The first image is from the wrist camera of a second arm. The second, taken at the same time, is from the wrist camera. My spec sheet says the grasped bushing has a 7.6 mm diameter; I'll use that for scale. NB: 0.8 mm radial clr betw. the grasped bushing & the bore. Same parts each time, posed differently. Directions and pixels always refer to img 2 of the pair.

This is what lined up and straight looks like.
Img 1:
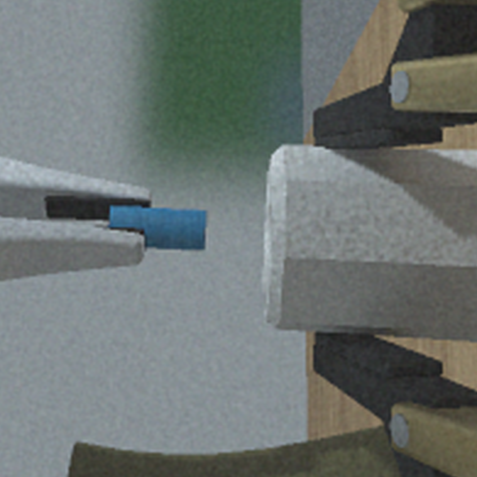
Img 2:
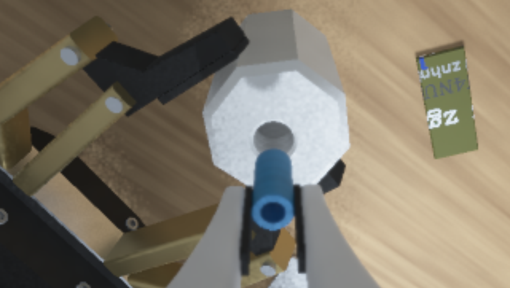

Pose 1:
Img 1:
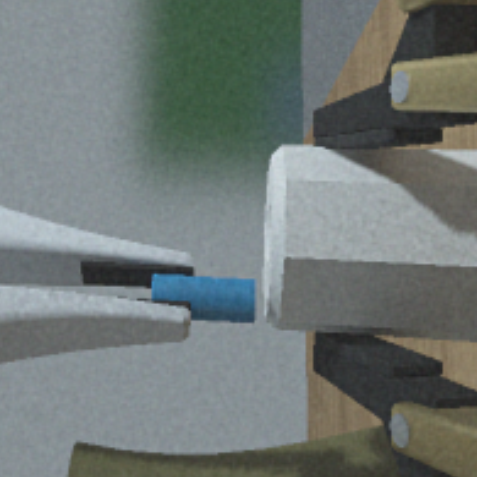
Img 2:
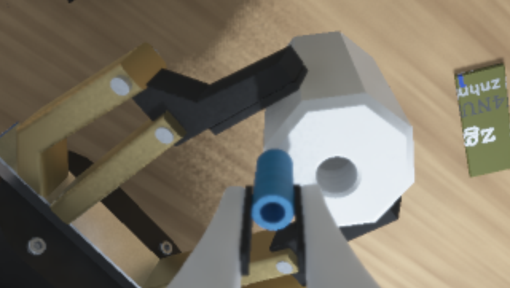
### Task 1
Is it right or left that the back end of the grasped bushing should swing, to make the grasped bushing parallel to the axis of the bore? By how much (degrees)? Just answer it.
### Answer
1° right
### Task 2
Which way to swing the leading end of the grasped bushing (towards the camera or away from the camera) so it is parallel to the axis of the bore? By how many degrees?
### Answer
0°
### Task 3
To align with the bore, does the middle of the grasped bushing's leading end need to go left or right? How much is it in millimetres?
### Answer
12.7 mm right

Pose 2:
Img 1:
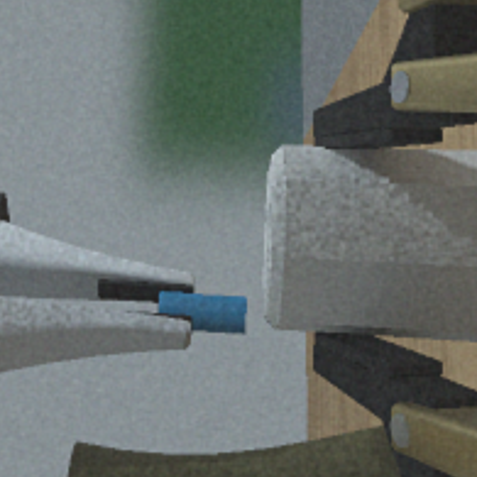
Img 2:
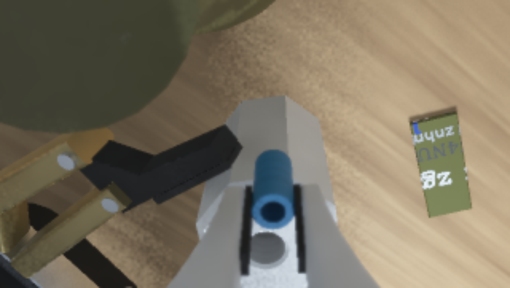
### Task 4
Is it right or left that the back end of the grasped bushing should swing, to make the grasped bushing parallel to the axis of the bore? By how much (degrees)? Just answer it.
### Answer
0°
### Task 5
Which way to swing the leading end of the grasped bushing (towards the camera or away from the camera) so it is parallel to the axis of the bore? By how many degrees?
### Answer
0°
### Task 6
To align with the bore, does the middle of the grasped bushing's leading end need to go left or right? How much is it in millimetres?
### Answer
1.3 mm left

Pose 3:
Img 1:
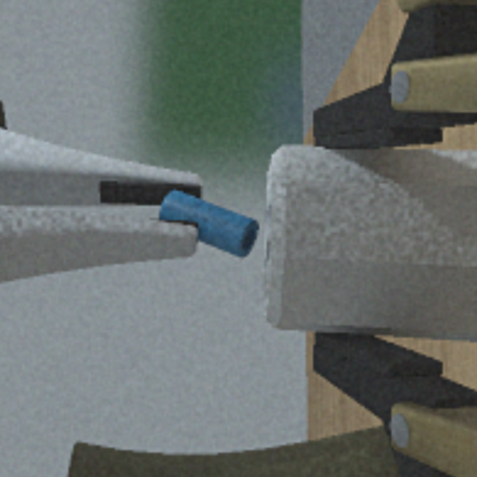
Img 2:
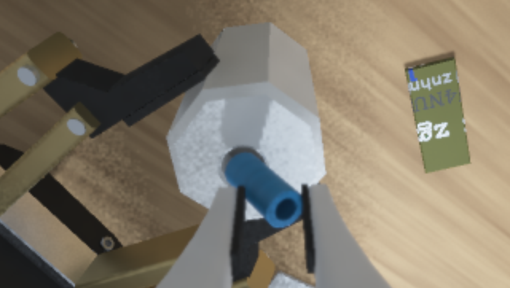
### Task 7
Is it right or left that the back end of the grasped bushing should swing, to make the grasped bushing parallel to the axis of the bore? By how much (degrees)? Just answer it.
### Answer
29° left
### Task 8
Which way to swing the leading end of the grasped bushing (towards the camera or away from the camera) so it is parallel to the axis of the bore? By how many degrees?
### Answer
5° towards
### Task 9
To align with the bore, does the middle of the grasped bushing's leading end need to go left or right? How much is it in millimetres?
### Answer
0.2 mm right

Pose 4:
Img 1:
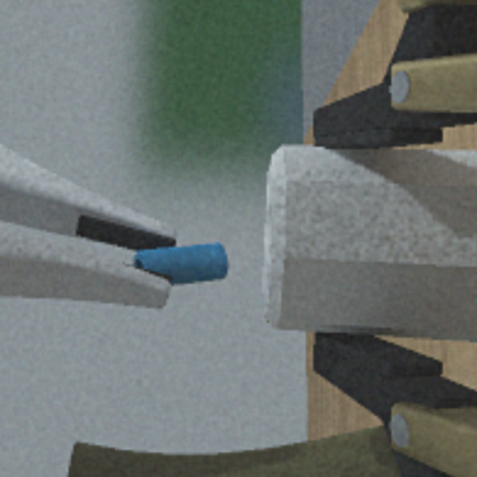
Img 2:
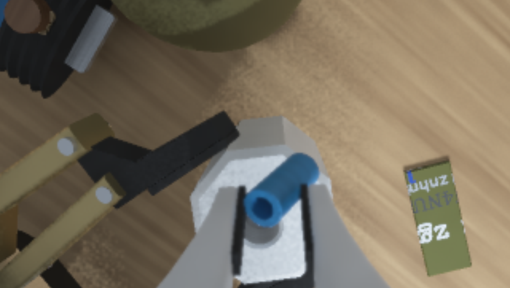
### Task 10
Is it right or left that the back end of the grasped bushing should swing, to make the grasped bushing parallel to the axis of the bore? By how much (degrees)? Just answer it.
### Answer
27° right
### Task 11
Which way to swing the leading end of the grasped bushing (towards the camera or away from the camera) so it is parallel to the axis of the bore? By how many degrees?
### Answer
11° away
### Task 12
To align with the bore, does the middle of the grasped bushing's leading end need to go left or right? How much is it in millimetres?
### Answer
9.4 mm left
